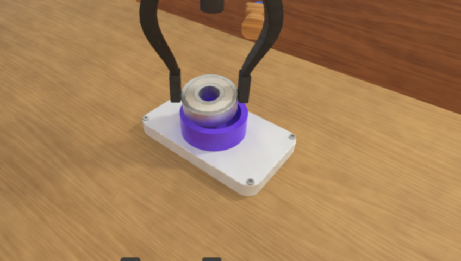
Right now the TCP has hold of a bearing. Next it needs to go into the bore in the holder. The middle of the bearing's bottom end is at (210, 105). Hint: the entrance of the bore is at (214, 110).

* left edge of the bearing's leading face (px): (183, 106)
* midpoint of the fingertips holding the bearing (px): (209, 98)
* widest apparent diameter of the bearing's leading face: 54 px
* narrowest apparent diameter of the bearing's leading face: 40 px
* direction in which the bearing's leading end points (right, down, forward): [0.02, 0.62, 0.78]
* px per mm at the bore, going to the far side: 0.7
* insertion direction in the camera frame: [-0.04, 0.75, 0.66]
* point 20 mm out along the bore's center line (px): (214, 91)
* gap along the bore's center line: 0.004 m
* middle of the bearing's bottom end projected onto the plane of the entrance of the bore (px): (210, 109)
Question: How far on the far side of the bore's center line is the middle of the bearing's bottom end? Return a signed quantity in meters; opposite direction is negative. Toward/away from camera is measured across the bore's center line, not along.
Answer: 0.001
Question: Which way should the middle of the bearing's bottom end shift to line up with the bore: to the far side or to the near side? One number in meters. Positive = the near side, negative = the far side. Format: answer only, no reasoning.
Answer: 0.001
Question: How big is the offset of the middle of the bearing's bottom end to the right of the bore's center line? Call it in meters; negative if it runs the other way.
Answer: -0.003
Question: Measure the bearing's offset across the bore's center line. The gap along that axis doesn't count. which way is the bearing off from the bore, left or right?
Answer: left
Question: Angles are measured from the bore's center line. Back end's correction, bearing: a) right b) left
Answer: a
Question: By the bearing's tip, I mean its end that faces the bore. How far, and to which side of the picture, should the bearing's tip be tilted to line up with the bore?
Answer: 4° to the left
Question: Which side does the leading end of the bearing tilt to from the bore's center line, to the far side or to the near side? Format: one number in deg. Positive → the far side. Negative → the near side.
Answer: 10
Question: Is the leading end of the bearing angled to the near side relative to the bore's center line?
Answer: no
